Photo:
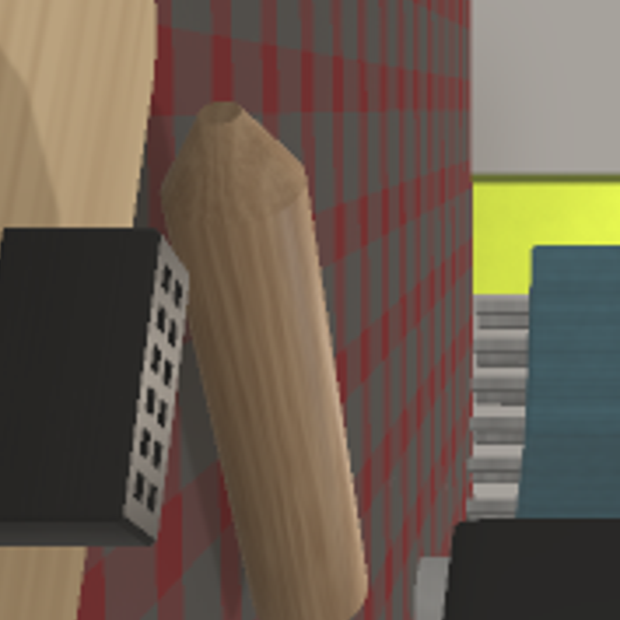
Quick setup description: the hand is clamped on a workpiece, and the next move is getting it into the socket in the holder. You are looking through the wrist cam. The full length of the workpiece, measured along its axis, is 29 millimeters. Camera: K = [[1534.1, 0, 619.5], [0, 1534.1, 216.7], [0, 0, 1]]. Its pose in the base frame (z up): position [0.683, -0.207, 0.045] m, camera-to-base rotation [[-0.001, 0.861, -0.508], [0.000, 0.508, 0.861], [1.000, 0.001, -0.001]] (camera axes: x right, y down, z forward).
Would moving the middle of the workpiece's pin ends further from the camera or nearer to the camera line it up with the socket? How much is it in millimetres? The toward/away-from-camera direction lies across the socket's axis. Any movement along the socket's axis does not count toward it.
4.6 mm nearer
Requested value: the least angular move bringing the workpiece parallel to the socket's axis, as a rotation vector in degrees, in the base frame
[0, 0, 0]
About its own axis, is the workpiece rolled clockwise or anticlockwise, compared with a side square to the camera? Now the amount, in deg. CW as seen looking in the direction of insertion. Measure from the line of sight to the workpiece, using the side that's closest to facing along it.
17° clockwise
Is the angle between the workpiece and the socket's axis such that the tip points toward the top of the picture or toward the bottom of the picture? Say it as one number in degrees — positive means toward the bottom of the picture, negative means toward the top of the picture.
0
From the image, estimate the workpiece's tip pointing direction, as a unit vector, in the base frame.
[0.00, 0.00, -1.00]
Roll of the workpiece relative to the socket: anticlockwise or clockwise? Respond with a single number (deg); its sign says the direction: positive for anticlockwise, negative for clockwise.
-1
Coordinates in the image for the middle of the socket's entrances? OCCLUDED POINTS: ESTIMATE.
(159, 386)
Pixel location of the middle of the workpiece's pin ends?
(473, 411)
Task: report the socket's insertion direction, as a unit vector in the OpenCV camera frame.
[-1.00, 0.00, 0.00]
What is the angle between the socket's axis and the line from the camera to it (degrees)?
73
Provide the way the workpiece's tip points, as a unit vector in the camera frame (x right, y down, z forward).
[-1.00, 0.00, 0.00]
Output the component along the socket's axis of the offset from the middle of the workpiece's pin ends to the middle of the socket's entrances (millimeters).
18.2
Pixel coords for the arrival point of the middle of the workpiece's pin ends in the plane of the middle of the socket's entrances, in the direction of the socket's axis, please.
(180, 410)
